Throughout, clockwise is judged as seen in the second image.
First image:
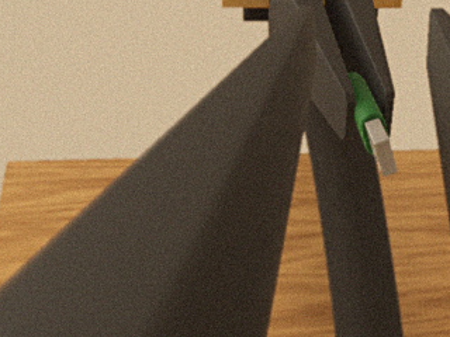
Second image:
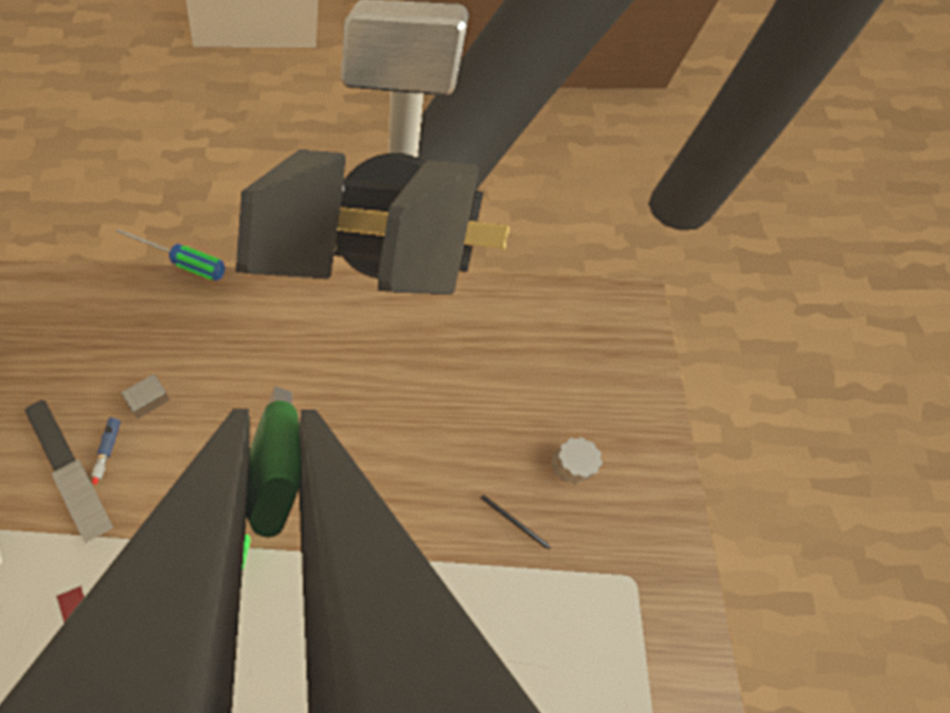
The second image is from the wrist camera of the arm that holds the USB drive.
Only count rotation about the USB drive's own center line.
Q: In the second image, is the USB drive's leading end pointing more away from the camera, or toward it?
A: away
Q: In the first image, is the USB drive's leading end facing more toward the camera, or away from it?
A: toward
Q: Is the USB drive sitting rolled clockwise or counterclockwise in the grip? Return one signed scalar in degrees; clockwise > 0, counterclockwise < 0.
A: +18.3
